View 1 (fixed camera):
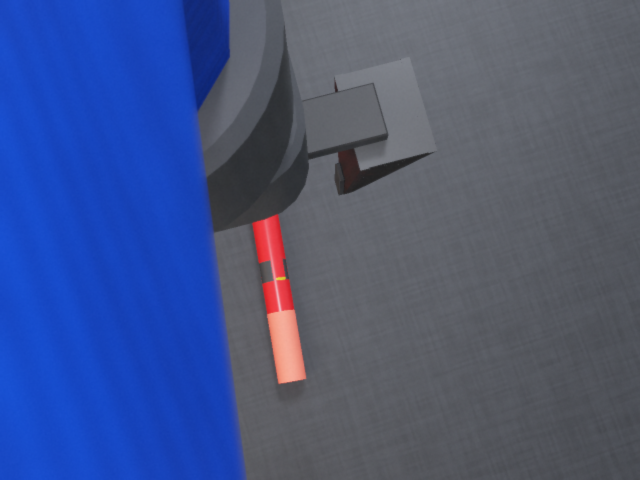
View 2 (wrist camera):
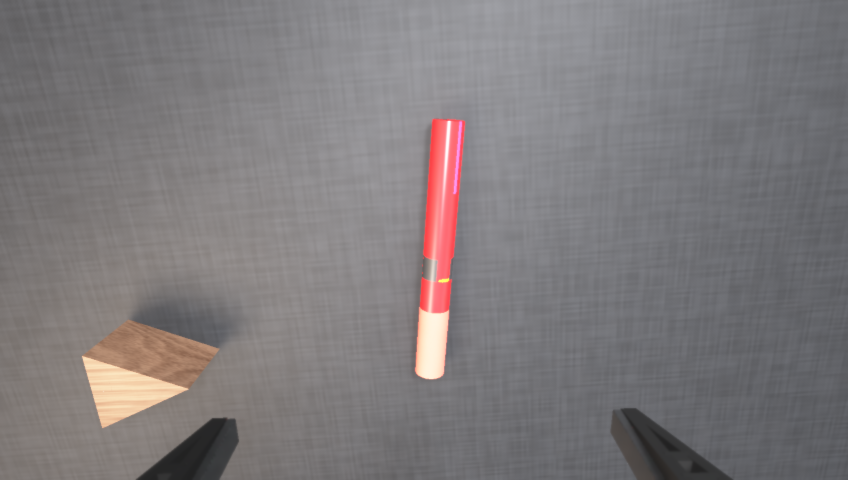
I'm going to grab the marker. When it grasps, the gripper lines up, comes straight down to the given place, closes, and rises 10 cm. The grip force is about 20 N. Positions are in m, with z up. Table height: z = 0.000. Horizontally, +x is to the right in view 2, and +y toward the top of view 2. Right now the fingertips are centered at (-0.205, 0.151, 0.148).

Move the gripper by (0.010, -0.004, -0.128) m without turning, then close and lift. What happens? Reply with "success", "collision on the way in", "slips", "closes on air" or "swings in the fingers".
closes on air

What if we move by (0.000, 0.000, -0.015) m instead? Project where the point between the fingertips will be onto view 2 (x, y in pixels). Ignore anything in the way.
(424, 389)

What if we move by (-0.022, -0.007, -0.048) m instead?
(361, 350)

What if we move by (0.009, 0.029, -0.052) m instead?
(449, 251)

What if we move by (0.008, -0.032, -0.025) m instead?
(449, 456)
